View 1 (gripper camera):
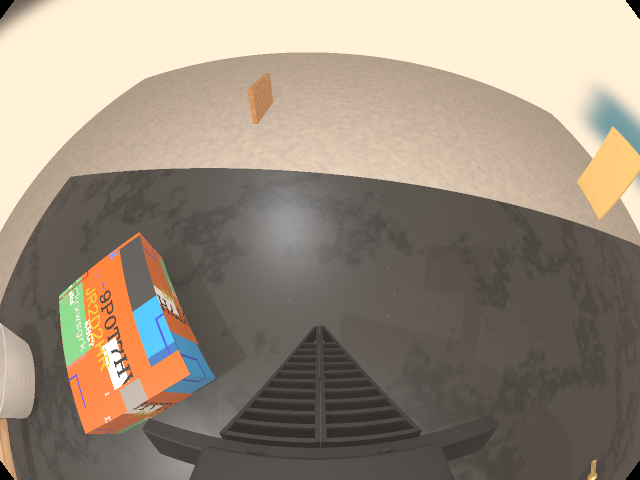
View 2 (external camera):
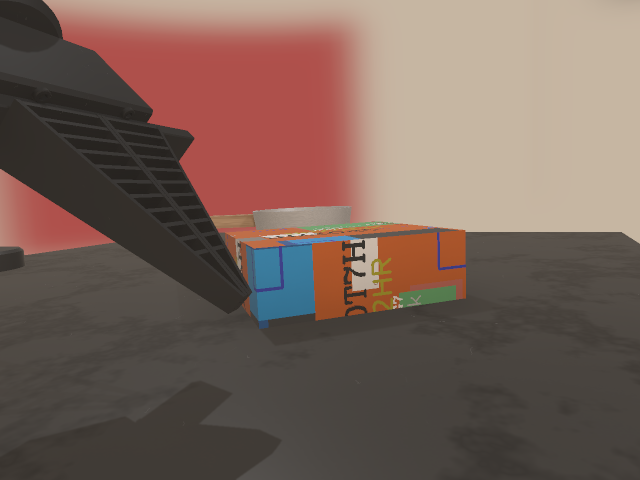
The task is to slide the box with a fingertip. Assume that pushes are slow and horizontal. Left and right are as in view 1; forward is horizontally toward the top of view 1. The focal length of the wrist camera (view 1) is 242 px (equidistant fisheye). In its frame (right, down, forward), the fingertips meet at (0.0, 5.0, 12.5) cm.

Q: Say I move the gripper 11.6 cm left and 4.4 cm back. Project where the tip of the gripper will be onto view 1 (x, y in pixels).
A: (132, 378)

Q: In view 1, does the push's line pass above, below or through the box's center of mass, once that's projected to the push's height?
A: Below it

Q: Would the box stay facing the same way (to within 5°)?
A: No.
